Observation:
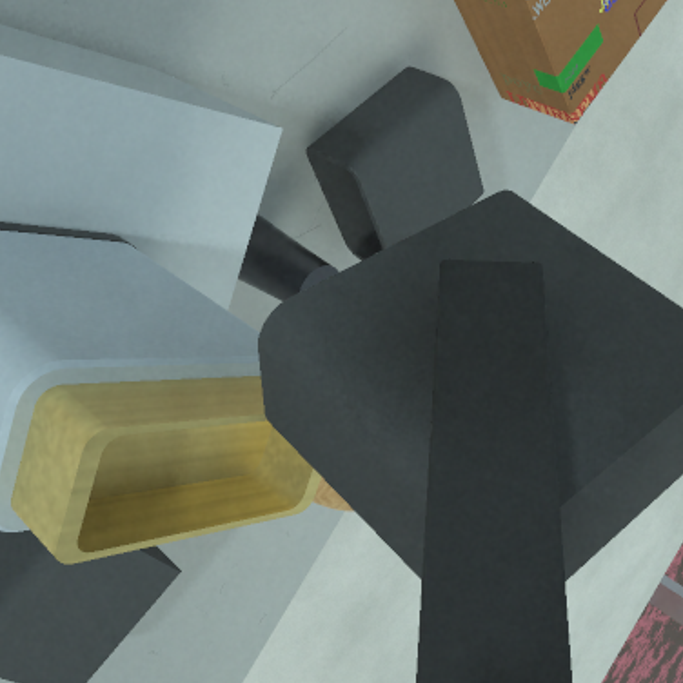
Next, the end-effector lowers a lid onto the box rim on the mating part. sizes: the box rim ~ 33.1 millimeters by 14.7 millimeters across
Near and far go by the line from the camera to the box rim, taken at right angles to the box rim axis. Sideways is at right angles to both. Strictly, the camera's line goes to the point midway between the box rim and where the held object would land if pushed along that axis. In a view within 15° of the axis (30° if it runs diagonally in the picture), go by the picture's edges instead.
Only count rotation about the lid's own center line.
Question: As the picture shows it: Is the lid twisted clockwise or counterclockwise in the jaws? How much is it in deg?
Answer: 2 degrees clockwise
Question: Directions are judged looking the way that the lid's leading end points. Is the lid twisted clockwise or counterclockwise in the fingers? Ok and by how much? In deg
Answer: 2 degrees clockwise
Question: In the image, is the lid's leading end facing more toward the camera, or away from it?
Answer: Away
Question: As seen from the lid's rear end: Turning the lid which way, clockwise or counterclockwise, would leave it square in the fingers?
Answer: Counterclockwise
